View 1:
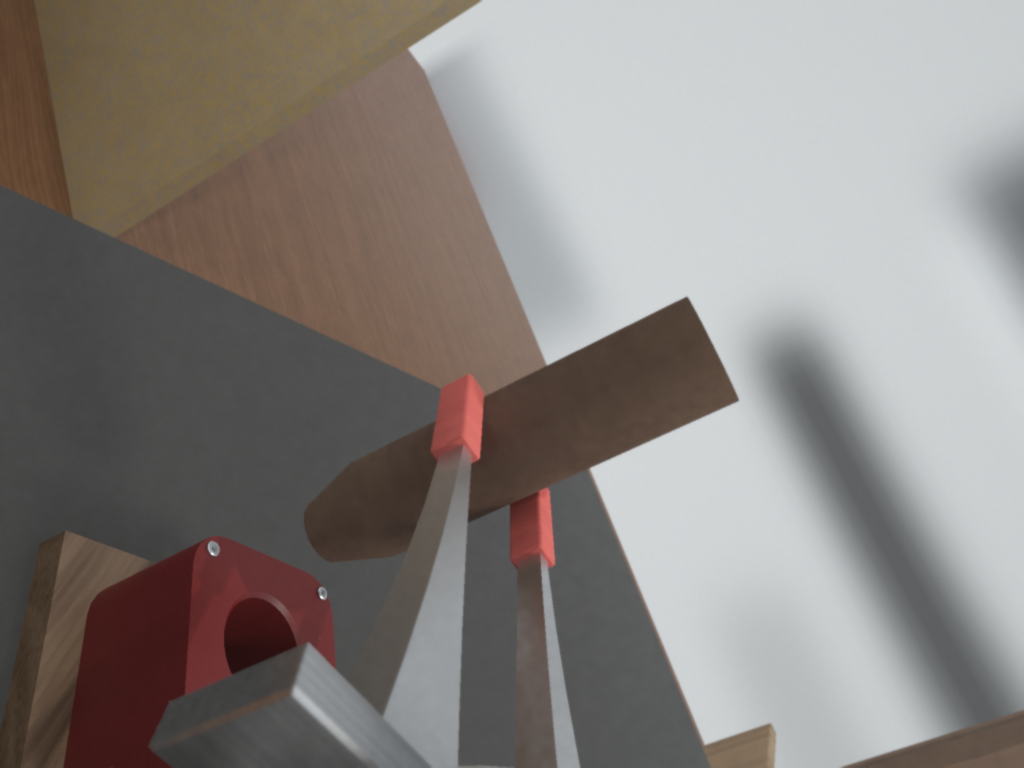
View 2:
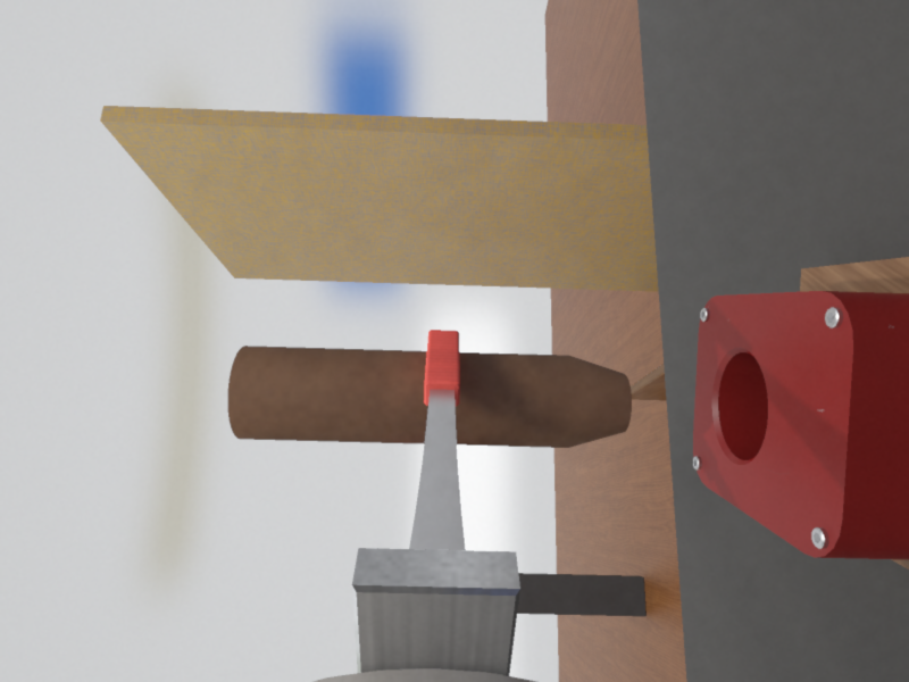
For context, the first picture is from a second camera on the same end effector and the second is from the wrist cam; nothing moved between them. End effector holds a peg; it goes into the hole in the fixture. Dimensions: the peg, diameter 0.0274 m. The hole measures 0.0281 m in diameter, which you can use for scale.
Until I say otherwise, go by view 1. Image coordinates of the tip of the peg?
(325, 531)
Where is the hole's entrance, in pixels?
(266, 647)
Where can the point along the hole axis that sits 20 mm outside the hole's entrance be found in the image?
(328, 621)
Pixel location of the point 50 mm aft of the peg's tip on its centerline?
(483, 456)
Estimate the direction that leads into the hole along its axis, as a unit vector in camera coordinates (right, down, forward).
[-0.87, 0.43, 0.23]
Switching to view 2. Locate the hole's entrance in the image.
(737, 405)
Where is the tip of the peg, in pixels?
(622, 402)
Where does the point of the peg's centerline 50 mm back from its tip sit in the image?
(455, 398)
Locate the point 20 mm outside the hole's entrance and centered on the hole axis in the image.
(661, 403)
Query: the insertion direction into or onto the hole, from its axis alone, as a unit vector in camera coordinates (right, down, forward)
[1.00, 0.03, 0.02]
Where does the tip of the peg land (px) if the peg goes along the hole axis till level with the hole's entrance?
(699, 405)
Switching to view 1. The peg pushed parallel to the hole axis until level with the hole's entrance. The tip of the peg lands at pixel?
(257, 563)
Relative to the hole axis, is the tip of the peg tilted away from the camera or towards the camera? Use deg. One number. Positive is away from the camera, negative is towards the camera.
0
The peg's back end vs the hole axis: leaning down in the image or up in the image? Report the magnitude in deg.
0 degrees
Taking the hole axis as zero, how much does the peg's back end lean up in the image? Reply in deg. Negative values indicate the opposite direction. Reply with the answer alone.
0
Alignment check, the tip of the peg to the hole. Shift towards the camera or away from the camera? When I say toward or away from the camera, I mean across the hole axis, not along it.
Towards
